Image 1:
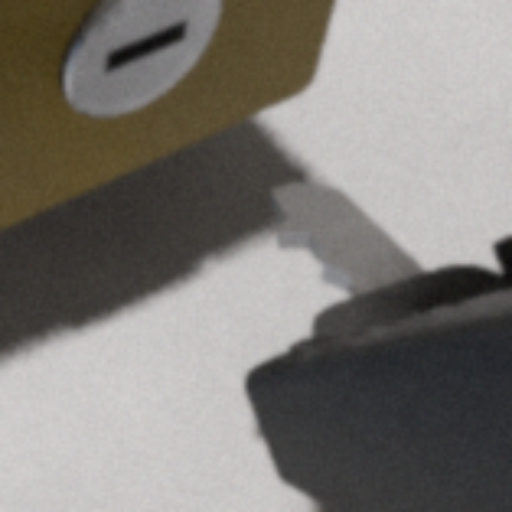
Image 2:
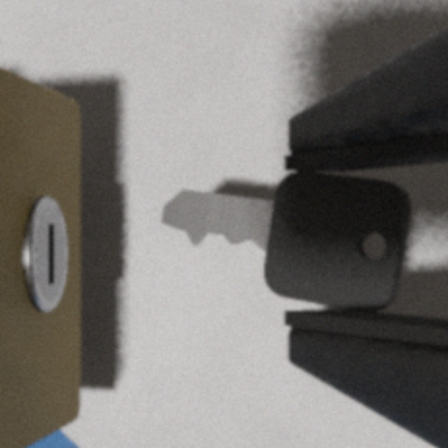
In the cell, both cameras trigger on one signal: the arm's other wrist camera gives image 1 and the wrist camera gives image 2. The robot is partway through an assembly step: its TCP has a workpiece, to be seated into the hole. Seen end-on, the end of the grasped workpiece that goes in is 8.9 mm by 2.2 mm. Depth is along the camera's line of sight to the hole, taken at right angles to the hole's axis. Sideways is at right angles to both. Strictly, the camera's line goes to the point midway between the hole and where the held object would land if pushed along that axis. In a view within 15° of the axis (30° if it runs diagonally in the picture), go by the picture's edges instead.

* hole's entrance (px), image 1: [146, 46]
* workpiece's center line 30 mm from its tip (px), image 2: [348, 242]
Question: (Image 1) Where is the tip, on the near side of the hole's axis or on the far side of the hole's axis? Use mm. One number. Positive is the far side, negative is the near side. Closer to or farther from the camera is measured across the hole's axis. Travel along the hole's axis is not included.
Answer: 11.5
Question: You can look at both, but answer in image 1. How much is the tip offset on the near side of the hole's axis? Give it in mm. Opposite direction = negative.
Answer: -11.5
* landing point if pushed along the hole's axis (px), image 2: [68, 215]
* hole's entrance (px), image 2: [50, 254]
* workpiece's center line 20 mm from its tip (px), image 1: [396, 308]
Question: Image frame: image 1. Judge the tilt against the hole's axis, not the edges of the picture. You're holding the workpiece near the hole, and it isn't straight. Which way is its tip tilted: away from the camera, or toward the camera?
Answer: away
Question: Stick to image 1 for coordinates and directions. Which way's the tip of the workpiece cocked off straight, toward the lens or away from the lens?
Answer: Away
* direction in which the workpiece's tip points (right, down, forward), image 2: [-0.80, -0.15, 0.58]
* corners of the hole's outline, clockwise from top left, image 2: [47, 224], [53, 224], [53, 284], [47, 284]
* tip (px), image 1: [283, 195]
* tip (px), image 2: [165, 214]
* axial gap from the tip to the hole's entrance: 16.4 mm
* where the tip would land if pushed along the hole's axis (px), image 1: [186, 91]
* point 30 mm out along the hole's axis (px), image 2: [241, 255]
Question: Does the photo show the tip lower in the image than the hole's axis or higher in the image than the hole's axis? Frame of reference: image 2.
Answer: higher
